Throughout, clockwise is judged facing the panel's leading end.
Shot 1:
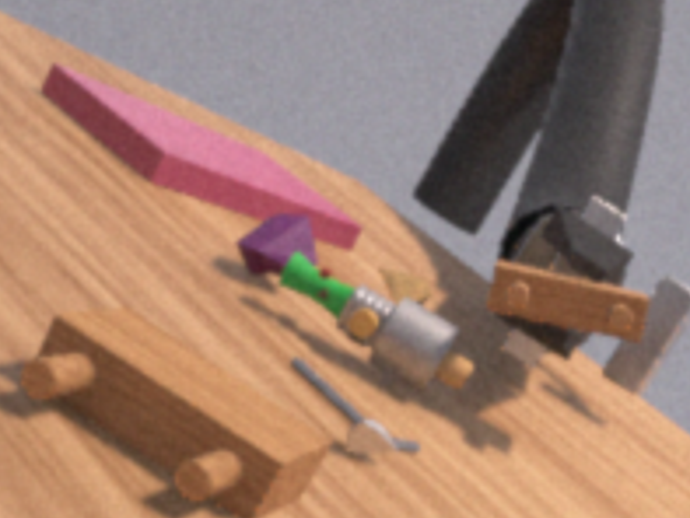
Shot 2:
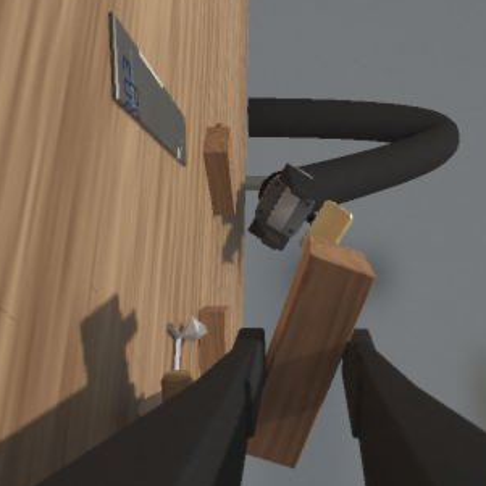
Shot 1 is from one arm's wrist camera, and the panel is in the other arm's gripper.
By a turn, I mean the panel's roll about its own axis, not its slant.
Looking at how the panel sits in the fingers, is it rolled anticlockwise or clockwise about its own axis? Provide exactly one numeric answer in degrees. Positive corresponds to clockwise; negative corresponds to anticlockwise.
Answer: -19
